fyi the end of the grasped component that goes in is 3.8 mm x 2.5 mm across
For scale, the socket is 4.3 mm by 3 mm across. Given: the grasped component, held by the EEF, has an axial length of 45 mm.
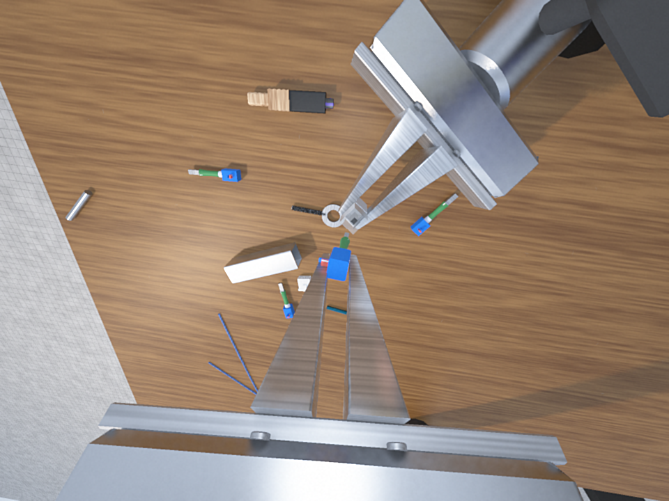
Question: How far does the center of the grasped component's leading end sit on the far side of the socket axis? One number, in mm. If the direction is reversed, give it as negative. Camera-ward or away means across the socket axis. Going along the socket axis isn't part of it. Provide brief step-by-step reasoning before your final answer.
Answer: Tip at [346, 235], socket at [353, 221]
Gap along the axis ≈ 7.5 mm
Pushed straight in, it lands at [347, 230]
Its miss has a component of 9.8 px away from the camera
Scale that way ≈ 1.57 px/mm
Offset = 9.8 / 1.57 = 6.2 mm
Final answer: 6.2

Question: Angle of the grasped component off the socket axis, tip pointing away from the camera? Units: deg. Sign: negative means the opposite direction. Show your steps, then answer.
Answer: Tip at [346, 235]
30 mm back along its center line: [341, 256]
If it were straight, that would be at [343, 261]
The difference has a component of 4.7 px towards the camera
At about 1.87 px/mm, that's 4.7 / 1.87 = 2.5 mm
Its back end leans asin(2.5 / 30) = 5° that way, so its tip points away from the camera
Final answer: 5
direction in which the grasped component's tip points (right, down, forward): [0.13, -0.37, 0.92]
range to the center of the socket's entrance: 15.0 cm
